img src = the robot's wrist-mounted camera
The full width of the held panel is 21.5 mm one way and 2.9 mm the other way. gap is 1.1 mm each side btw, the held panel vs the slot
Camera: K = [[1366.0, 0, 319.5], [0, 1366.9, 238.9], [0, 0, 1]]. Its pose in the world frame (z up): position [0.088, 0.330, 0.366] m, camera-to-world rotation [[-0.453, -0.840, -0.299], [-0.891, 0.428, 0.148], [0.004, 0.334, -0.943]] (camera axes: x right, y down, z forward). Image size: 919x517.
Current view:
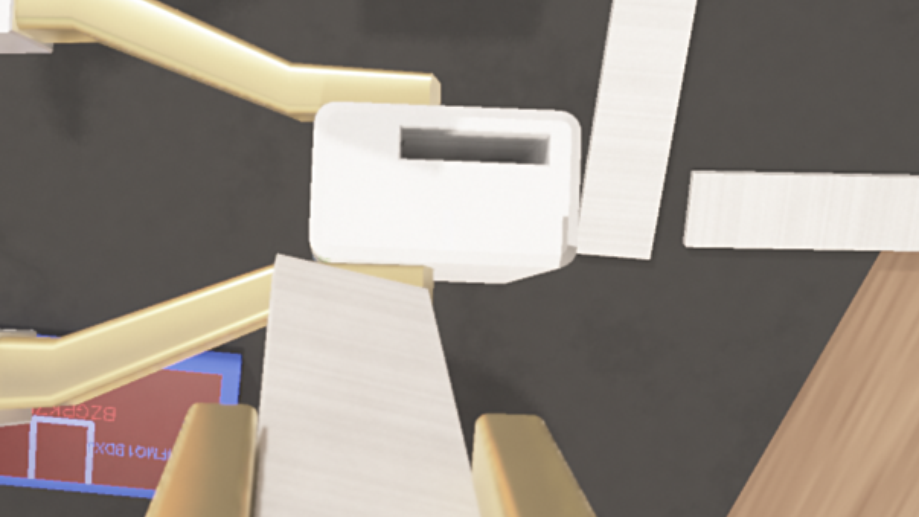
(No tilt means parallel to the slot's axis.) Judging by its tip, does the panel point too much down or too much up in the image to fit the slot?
up
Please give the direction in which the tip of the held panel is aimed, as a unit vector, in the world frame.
[-0.03, 0.02, -1.00]
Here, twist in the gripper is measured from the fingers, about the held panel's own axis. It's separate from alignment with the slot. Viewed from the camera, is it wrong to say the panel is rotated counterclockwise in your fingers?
Yes
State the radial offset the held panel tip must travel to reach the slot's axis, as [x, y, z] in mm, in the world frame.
[8.9, -27.2, -8.6]
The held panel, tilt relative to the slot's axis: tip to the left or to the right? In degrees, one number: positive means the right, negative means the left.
0
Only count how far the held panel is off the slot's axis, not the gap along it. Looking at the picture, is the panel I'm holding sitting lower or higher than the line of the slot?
lower
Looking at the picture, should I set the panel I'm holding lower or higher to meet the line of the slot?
higher
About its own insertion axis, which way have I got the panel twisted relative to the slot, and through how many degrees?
Clockwise, through 11 degrees.
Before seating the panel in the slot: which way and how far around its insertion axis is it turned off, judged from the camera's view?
clockwise 11°
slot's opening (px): (475, 146)
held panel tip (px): (350, 280)
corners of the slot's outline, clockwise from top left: (401, 127), (551, 133), (550, 165), (399, 159)
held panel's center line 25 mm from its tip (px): (355, 348)
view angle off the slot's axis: 10 degrees
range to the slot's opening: 21.7 cm
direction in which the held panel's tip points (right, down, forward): [0.00, -0.30, 0.95]
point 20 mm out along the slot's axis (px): (490, 127)
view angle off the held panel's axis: 19 degrees
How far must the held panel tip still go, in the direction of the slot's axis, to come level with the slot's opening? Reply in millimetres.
Hard to tell when looking along the axis: about 17 to 40 mm. A look from the side would settle it.
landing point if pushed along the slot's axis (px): (347, 286)
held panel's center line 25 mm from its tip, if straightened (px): (353, 272)
